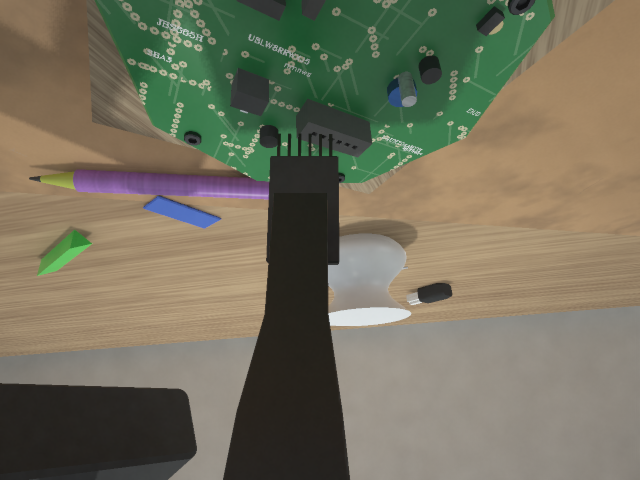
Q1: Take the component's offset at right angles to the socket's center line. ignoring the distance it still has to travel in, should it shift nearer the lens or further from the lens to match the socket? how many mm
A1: further from the lens, 7.3 mm

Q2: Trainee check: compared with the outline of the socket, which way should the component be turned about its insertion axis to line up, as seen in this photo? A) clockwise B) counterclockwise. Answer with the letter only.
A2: A

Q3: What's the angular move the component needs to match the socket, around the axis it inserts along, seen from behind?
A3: 28.8 degrees clockwise

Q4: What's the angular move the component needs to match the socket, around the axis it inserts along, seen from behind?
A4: 28.8 degrees clockwise

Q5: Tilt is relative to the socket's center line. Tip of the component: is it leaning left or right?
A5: Right.

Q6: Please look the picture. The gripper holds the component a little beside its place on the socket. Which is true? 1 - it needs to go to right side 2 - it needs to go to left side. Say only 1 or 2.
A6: 1

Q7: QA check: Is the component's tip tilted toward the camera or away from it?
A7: The tip is tilted 9.0° toward the camera.

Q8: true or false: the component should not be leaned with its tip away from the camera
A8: false

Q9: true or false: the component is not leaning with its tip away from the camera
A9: true
